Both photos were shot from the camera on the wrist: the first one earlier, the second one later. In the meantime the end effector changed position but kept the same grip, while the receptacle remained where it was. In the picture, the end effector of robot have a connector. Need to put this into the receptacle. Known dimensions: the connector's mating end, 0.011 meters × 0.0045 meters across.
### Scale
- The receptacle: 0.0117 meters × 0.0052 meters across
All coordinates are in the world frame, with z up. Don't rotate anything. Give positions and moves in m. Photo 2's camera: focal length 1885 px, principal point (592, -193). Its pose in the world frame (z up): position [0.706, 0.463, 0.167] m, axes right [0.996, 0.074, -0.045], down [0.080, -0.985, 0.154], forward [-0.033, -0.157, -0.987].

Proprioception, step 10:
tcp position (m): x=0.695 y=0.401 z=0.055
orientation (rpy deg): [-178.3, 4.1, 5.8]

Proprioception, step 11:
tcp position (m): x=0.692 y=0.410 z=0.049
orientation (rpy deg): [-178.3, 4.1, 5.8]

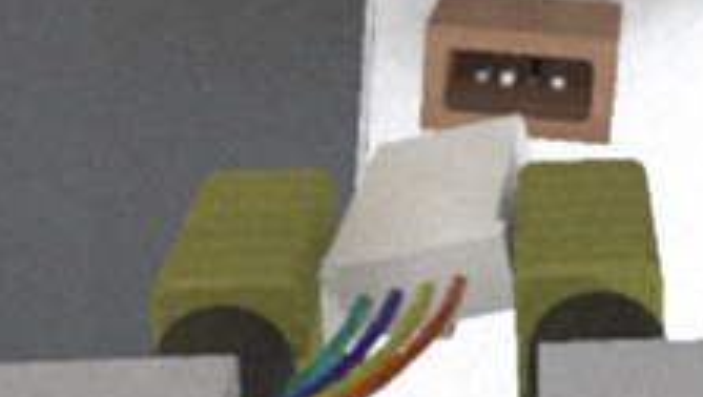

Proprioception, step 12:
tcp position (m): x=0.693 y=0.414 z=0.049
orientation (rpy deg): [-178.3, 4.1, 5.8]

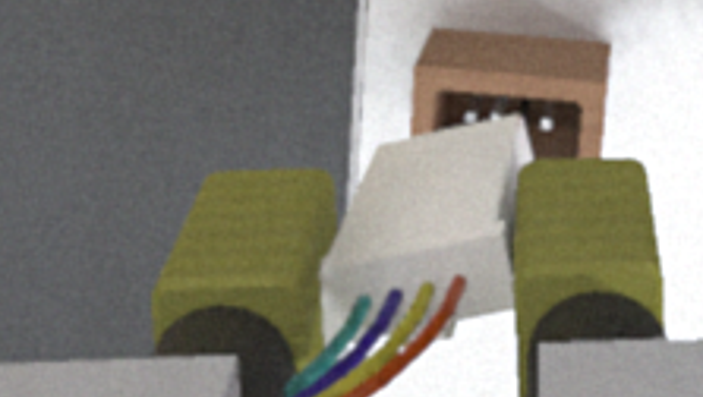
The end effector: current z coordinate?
0.049
